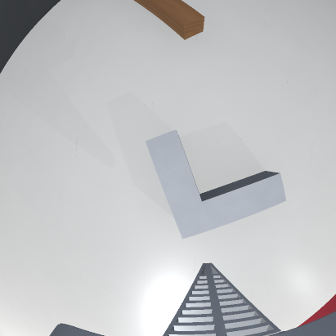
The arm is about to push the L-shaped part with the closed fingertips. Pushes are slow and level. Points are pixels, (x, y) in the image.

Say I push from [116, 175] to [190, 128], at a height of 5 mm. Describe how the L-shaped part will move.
It slides, and turns clockwise by about 35° (seen from above).
